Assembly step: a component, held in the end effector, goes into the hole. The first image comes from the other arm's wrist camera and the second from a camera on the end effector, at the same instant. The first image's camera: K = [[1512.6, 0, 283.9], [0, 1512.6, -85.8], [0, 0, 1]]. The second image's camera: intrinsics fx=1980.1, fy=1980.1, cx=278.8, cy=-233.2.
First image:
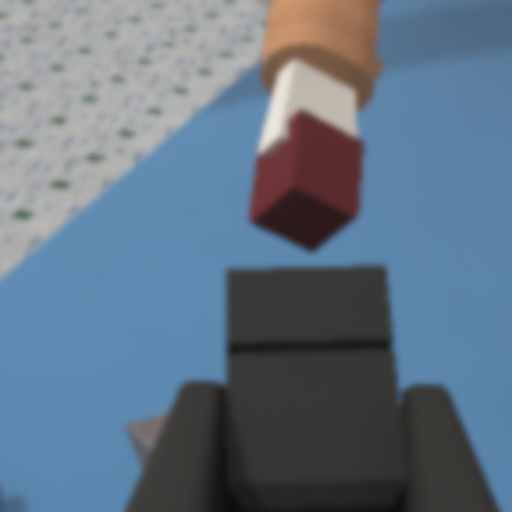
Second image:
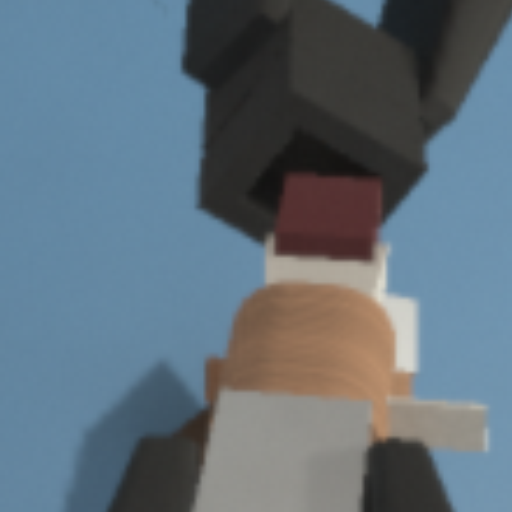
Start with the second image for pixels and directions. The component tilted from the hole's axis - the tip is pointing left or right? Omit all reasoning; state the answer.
Right
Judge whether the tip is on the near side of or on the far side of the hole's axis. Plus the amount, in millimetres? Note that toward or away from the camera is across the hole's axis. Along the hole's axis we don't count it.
Near side, 3 mm
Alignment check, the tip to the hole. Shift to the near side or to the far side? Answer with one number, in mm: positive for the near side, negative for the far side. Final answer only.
-3
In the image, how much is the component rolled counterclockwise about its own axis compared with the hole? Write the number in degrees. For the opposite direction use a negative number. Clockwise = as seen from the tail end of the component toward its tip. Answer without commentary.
34
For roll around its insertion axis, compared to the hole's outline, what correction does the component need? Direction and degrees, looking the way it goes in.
Clockwise 34°
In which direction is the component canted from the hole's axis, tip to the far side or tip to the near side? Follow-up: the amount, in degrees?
Far side, 5°
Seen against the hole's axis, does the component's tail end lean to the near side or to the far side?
Near side
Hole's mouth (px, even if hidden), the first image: [304, 314]
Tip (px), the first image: [302, 220]
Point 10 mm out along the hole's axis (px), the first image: [300, 233]
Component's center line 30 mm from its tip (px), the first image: [323, 18]
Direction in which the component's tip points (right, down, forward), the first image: [-0.09, 0.65, -0.75]
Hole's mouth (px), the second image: [311, 189]
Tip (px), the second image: [333, 216]
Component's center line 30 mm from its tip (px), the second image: [301, 419]
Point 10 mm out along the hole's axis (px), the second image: [312, 252]
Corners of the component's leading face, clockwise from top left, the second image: [290, 173], [379, 180], [376, 258], [288, 252]
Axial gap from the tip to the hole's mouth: 9 mm
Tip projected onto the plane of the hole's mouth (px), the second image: [332, 161]
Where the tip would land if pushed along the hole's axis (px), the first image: [306, 292]
